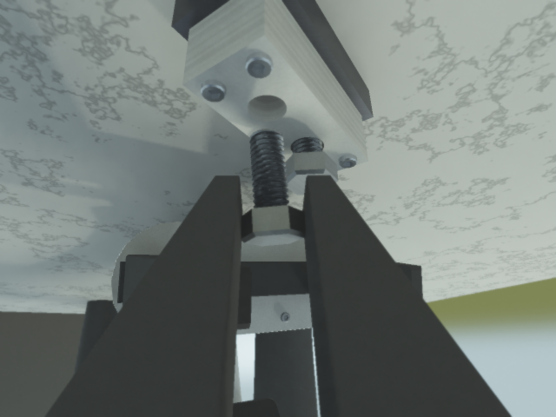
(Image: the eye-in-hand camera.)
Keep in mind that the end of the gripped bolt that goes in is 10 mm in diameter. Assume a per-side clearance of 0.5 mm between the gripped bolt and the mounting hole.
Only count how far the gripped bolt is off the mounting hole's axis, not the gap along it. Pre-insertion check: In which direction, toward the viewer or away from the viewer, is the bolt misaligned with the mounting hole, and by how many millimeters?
Away from the viewer, 6 mm
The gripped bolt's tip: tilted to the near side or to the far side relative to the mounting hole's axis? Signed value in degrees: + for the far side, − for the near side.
-7.3
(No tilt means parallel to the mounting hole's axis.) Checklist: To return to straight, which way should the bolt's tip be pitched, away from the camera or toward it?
The tip should be pitched 7.3° away from the camera.
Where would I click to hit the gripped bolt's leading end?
(266, 136)
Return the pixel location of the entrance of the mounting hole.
(267, 109)
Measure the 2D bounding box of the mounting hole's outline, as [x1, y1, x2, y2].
[247, 94, 286, 121]
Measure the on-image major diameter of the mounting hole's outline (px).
40
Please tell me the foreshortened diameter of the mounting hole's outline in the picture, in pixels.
27
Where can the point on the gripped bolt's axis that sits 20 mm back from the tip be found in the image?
(271, 202)
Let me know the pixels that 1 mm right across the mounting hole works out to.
3.6
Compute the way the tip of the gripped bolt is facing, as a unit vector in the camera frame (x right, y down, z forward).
[-0.08, -0.95, 0.29]
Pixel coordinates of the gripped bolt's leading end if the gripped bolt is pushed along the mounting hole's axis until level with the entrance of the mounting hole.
(266, 123)
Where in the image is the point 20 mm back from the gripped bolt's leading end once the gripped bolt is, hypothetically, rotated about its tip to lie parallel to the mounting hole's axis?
(266, 199)
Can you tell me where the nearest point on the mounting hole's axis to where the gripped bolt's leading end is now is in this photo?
(267, 123)
